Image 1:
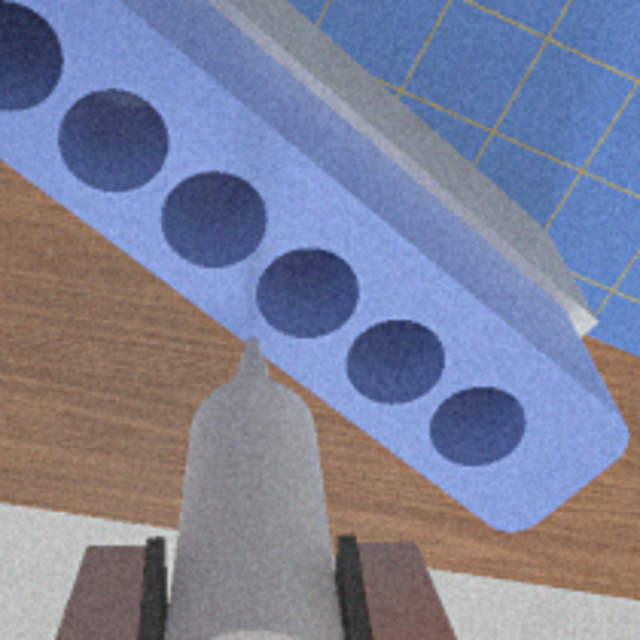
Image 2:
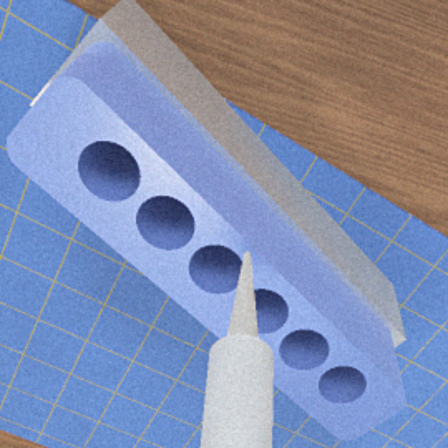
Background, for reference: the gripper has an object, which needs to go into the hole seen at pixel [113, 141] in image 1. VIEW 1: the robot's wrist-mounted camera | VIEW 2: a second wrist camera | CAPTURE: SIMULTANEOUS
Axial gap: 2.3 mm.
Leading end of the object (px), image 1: (252, 341)
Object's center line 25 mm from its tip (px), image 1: (253, 393)
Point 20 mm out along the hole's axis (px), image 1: (102, 193)
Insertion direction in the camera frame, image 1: [-0.02, -0.47, 0.89]
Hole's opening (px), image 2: (304, 350)
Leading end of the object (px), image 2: (247, 253)
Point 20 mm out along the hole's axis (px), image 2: (305, 386)
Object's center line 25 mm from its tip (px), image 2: (244, 312)
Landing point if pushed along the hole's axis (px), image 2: (247, 250)
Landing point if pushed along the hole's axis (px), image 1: (252, 334)
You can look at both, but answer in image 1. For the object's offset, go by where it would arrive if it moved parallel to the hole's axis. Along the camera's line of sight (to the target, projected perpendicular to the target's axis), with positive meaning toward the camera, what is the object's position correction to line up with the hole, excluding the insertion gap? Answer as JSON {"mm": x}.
{"mm": 34}
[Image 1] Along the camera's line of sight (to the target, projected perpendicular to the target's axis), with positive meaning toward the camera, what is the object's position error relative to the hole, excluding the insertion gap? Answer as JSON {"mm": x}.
{"mm": -34}
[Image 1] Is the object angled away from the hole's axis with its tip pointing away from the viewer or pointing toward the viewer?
Away
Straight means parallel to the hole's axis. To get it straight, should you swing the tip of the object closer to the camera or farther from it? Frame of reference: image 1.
closer
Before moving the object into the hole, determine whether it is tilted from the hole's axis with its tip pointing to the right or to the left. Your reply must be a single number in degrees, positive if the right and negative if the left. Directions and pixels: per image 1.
2.3
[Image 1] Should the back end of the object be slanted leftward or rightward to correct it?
It should be slanted rightward.
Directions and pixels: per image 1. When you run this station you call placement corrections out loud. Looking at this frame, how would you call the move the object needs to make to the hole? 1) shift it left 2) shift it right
1
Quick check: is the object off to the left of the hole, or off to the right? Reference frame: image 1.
It's off to the right.
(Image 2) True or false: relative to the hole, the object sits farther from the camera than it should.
False
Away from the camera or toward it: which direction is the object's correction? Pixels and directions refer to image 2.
Away from the camera.
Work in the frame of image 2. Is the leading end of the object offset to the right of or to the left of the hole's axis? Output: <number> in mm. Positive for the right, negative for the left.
-19
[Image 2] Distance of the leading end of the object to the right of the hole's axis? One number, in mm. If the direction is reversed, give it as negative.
-19
